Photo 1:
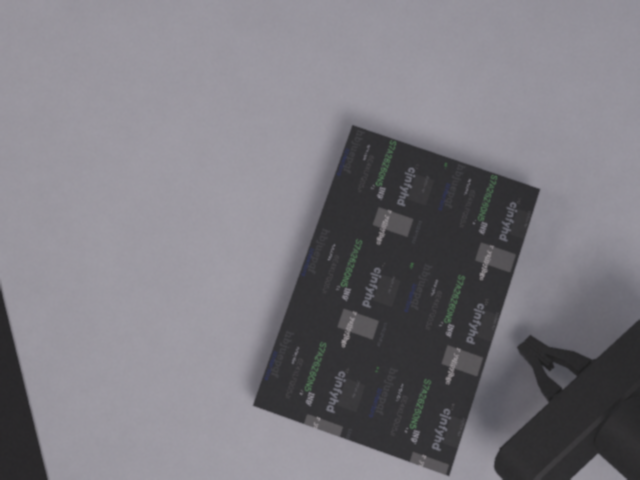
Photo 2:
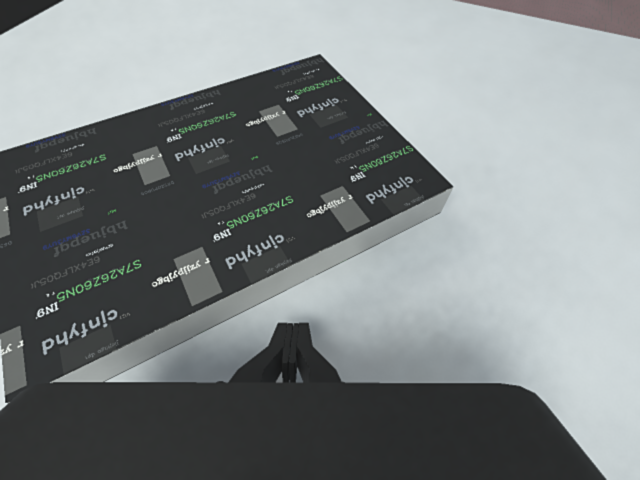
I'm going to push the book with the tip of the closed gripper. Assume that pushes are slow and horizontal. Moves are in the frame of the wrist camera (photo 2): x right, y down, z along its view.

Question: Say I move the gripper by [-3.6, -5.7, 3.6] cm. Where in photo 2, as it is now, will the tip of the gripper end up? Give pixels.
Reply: [230, 208]

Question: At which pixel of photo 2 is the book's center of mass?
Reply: [219, 185]

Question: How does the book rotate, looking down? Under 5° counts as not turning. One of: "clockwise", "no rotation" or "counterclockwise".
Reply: no rotation
